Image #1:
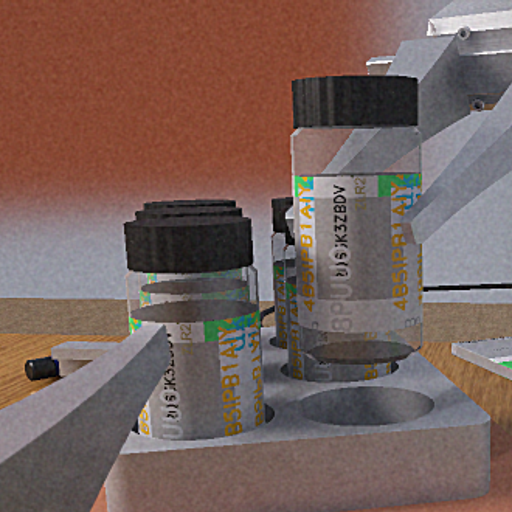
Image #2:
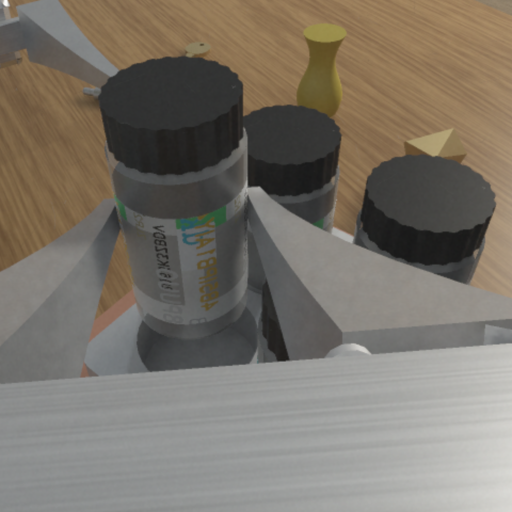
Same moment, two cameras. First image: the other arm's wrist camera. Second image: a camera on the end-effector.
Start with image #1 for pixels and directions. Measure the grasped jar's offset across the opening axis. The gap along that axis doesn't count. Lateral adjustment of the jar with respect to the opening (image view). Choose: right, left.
Right
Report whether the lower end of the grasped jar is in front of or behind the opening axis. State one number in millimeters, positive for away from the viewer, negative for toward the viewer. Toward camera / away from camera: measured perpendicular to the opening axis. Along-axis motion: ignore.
-2
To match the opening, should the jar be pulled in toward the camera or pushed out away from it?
Pushed out
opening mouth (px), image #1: (365, 404)
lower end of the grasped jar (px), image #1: (361, 351)
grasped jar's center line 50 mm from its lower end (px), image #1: (357, 174)
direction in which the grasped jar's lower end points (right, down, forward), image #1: [0.02, 0.97, 0.25]
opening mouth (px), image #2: (197, 335)
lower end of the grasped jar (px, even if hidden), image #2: (191, 298)
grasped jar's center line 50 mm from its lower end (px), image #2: (179, 173)
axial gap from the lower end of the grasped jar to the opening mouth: 17 mm
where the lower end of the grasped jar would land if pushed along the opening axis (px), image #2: (195, 330)
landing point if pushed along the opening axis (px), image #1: (362, 406)
